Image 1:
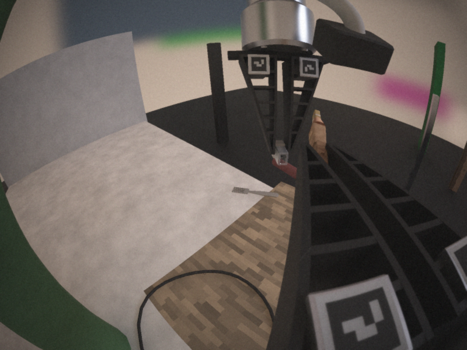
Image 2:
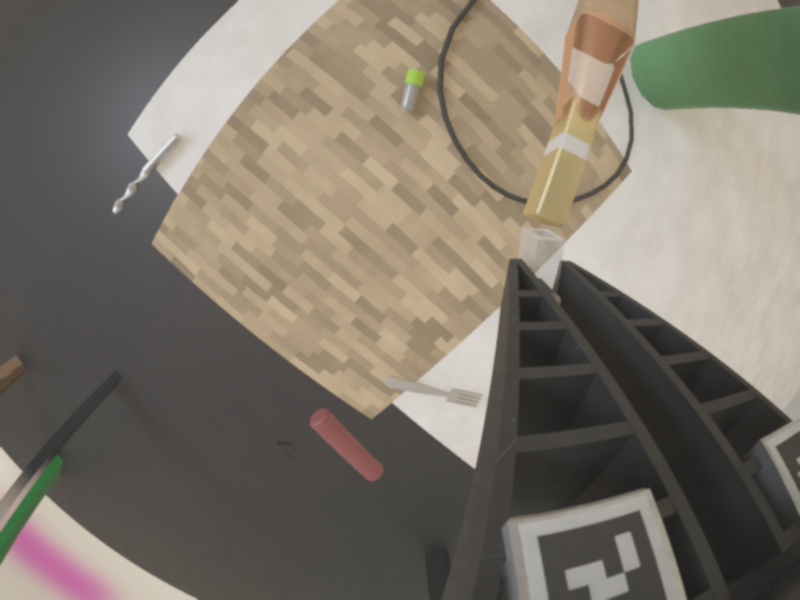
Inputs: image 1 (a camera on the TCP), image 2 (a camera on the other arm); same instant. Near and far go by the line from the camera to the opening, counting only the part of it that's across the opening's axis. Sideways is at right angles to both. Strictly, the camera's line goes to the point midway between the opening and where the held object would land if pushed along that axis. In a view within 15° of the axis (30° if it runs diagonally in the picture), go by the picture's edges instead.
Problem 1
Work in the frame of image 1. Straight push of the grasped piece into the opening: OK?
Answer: No. Swing the grasped piece's rear end 19.6 degrees to the right and 8.6 degrees toward the top of the picture, pivoting on its leading end. Roll it 9.3 degrees anticlockwise, as seen from its rear end. Move the grasped piece 19.2 mm to the left and 44.5 mm toward the bottom of the picture. Then slide it straight in.

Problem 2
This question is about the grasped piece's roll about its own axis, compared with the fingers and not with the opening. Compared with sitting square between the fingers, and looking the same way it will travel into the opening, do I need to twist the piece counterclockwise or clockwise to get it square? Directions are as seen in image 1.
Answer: counterclockwise

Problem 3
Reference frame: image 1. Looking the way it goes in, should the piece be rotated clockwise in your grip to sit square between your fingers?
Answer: No

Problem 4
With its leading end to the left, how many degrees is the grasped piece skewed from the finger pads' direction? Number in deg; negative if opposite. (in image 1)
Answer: -19.8
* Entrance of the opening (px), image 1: [283, 159]
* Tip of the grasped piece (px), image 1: [315, 114]
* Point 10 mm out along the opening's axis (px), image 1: [285, 164]
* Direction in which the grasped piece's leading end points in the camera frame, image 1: [0.33, -0.61, 0.72]
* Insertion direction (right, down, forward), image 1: [0.00, -0.51, 0.86]
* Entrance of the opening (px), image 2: [543, 233]
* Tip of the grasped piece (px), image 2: [541, 220]
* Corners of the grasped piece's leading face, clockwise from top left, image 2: [521, 214], [534, 213], [564, 227], [547, 226]
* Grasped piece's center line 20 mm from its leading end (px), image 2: [583, 95]
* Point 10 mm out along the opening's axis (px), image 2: [546, 197]
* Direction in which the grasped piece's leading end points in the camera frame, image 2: [-0.34, 0.90, 0.26]
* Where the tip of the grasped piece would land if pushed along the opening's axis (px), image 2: [530, 299]
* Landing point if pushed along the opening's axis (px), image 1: [310, 111]
